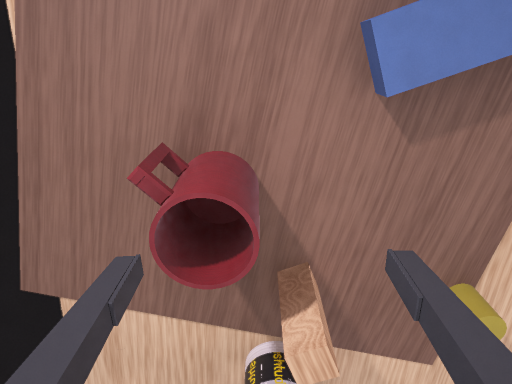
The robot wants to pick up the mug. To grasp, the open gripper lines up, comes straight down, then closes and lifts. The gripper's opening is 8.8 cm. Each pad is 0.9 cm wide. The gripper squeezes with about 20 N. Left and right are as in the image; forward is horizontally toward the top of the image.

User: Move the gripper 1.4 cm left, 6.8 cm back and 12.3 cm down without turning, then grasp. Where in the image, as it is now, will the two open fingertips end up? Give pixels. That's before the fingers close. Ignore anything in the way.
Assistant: [184, 249] and [301, 247]

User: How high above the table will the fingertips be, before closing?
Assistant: 6.3 cm

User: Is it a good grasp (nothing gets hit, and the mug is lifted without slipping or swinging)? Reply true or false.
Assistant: false
